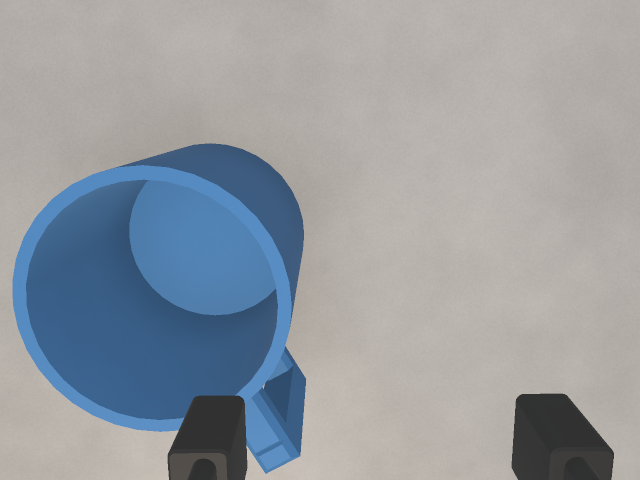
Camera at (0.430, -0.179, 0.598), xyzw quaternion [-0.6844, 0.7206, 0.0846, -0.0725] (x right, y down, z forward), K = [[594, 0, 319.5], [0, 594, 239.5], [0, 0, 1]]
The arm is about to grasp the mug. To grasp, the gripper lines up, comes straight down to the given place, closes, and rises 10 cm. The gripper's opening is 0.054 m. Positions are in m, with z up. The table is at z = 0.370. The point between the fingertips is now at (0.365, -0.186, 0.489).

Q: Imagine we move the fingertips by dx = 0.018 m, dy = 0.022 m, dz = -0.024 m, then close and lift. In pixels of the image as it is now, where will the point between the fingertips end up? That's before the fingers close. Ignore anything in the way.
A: (273, 313)

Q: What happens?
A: The fingers miss it, and close on air.
